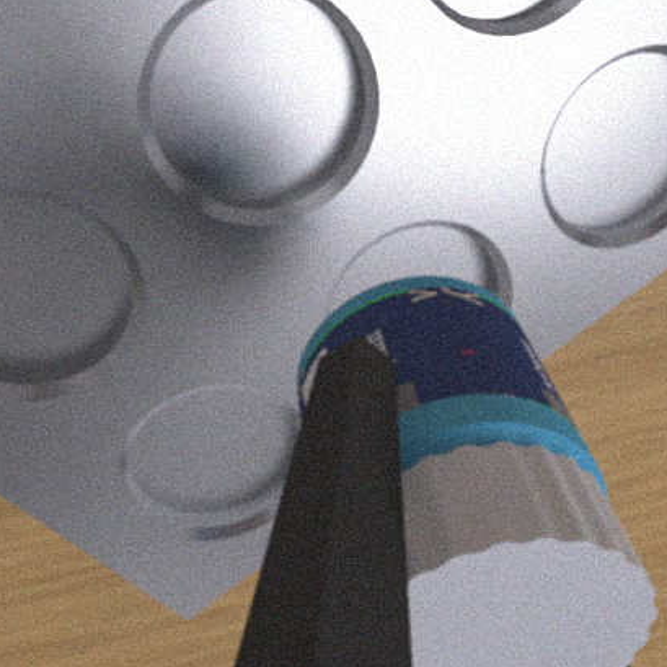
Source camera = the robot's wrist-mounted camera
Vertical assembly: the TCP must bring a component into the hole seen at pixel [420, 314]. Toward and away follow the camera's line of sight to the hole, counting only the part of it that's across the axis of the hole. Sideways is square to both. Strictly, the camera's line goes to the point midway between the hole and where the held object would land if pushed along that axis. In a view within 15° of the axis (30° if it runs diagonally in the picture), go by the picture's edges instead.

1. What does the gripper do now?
Swing the component's back end 8.8° to the right, pivoting on its leading end. Shift the component 6 mm to the right and 23 mm further from the camera. Then push it straight in.
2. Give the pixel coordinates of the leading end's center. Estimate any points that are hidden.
(409, 367)
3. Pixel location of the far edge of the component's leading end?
(453, 428)
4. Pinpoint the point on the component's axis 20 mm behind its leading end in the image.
(444, 470)
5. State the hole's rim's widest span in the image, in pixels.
181 px
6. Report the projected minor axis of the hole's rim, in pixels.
146 px
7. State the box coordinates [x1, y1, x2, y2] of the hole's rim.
[333, 230, 502, 390]
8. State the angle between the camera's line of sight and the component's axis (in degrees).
39.0°
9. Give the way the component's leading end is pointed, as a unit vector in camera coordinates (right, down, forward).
[-0.15, -0.59, 0.79]
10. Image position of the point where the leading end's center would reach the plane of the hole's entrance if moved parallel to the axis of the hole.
(330, 244)
